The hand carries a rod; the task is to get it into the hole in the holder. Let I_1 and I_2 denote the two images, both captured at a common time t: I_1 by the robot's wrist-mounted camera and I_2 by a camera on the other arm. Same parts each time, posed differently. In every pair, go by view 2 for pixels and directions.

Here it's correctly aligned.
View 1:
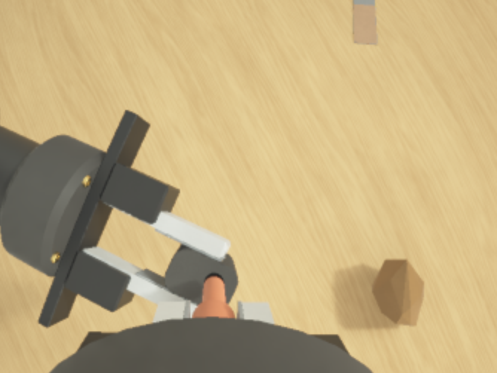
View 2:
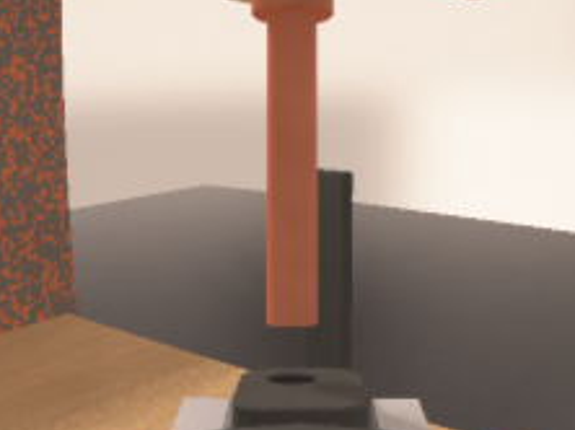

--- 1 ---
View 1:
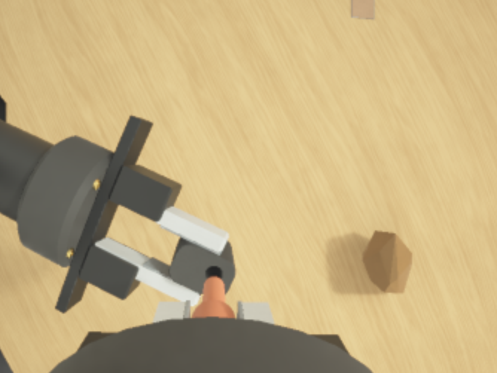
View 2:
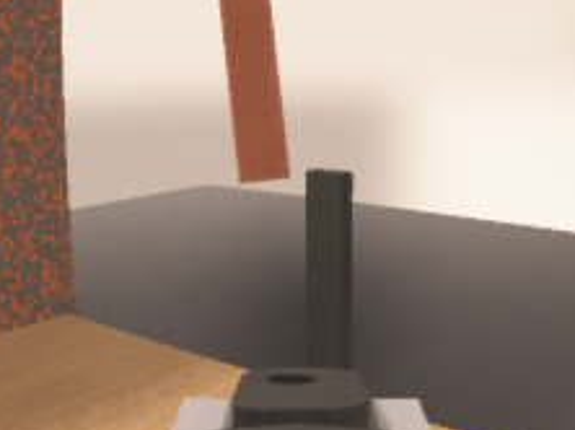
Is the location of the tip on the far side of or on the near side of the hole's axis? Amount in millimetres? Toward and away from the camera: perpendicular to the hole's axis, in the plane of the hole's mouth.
1.8 mm to the near side
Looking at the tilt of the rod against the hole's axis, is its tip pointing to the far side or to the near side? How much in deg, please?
3 deg to the far side

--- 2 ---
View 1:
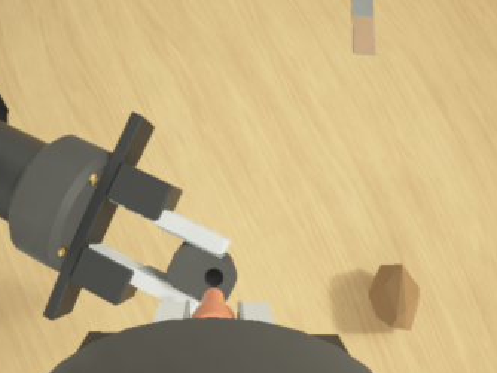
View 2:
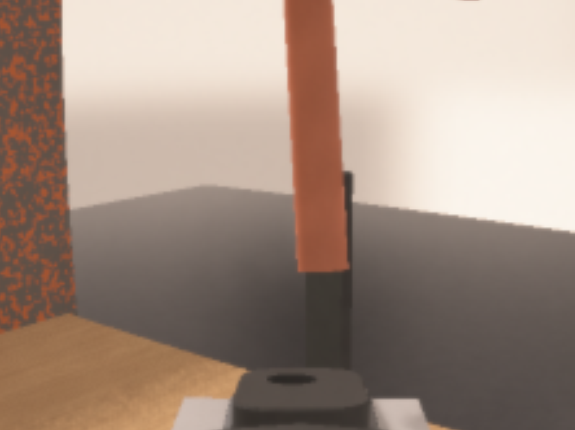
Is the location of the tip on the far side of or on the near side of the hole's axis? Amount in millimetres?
2.1 mm to the far side
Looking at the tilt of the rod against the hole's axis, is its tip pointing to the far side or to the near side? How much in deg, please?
1 deg to the far side

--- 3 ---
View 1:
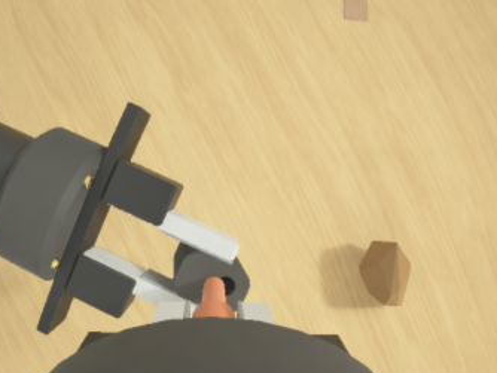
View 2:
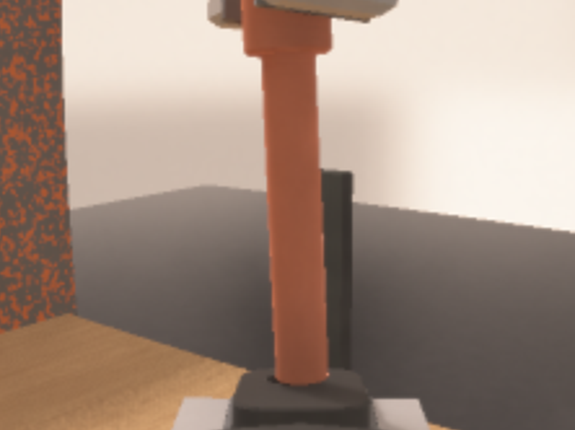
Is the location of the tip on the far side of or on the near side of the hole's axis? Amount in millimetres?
4.2 mm to the near side
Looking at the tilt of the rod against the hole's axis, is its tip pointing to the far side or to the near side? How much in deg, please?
6 deg to the far side

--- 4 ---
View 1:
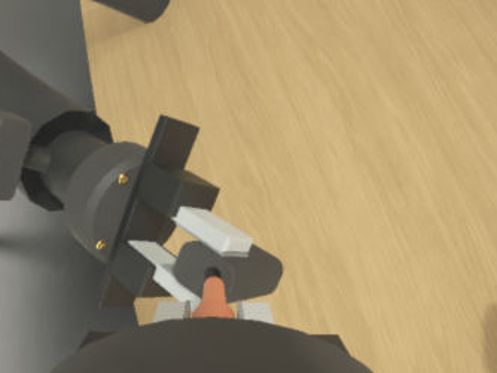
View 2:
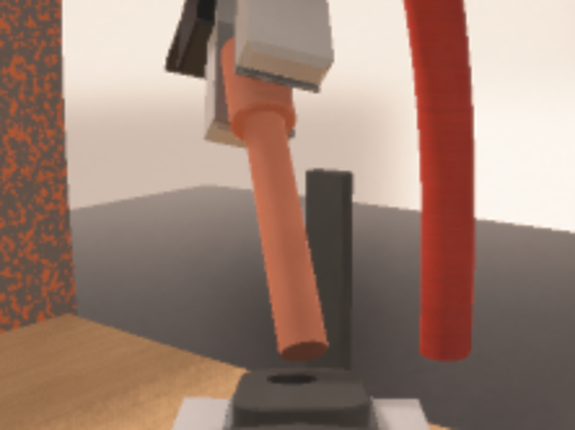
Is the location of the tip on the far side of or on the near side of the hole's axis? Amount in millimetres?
4.4 mm to the far side
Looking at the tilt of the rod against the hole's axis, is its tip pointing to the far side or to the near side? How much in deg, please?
33 deg to the near side
